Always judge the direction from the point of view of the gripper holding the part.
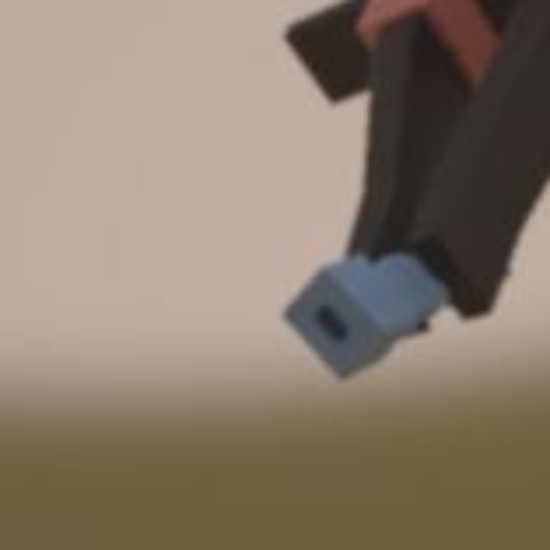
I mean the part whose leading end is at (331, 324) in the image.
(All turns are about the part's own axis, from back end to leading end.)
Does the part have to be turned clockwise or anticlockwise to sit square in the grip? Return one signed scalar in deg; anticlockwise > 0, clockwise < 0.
27
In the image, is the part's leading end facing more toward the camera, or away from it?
toward
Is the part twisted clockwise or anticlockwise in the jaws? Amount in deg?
27° clockwise
